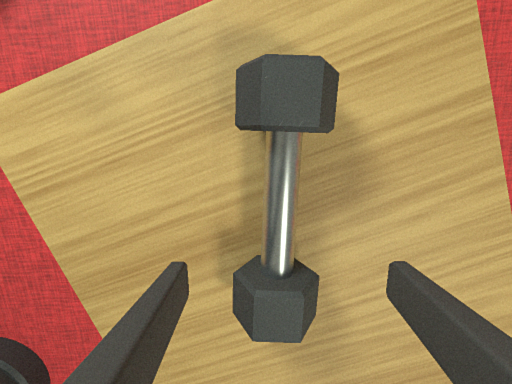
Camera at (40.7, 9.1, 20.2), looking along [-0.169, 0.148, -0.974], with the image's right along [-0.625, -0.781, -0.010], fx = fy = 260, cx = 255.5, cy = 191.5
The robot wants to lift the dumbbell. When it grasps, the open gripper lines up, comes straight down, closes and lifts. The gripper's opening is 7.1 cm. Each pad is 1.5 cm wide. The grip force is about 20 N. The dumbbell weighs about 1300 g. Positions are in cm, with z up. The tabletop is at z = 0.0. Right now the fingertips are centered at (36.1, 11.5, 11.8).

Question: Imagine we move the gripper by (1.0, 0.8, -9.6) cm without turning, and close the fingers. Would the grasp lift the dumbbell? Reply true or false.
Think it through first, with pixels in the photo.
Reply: Open fingertips: (206, 201) and (305, 201)
Their height above the table: 2.2 cm
Way in: clear.
The fingers overlap it by 1.8 cm from their tips.
Width at the pads: 2.4 cm
Once gripped, the pads press on it head-on.
Weight: about 1300 g
Center of mass: (280, 205), 0.1 cm horizontally from the middle of where it's gripped
The pads can hold that.
Answer: true

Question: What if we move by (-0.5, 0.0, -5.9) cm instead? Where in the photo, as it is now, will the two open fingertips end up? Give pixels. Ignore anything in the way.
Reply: (221, 229) and (342, 228)

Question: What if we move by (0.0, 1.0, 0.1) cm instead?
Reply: (167, 295) and (365, 295)
